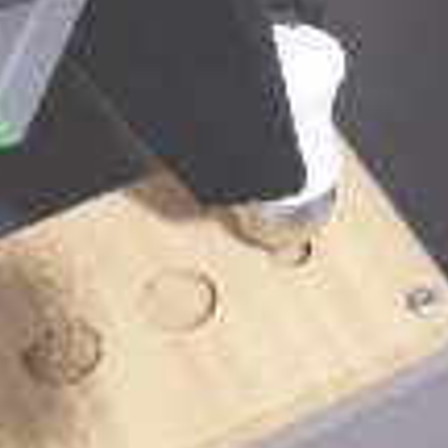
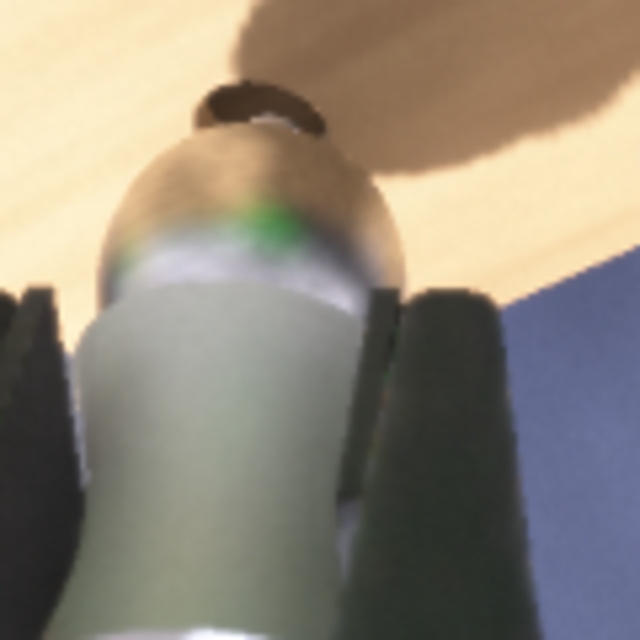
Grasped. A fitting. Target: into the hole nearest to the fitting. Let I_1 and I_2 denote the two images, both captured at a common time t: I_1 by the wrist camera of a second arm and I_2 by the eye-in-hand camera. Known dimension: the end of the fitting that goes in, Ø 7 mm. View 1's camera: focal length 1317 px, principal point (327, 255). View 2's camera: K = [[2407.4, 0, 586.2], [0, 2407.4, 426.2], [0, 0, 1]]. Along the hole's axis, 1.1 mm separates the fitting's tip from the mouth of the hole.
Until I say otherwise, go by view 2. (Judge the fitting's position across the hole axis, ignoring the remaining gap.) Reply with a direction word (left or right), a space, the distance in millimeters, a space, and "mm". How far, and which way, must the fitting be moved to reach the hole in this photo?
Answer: left 1 mm
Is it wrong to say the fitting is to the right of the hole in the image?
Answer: No
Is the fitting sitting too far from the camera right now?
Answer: No
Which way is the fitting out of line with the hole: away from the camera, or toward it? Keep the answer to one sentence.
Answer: It is out of line toward the camera.
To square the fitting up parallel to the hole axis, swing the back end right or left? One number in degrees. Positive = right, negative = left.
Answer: -5.8
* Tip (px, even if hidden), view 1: (284, 239)
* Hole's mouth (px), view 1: (288, 248)
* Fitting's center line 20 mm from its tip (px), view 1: (284, 157)
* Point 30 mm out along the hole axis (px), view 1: (281, 135)
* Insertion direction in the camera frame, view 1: [0.01, 0.58, 0.81]
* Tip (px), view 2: (272, 135)
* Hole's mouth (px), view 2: (261, 132)
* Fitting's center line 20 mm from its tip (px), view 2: (238, 403)
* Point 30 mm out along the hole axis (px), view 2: (150, 538)
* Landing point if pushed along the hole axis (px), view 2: (275, 122)
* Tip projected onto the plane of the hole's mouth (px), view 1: (284, 243)
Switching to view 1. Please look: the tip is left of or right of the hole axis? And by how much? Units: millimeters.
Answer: Left, 1 mm
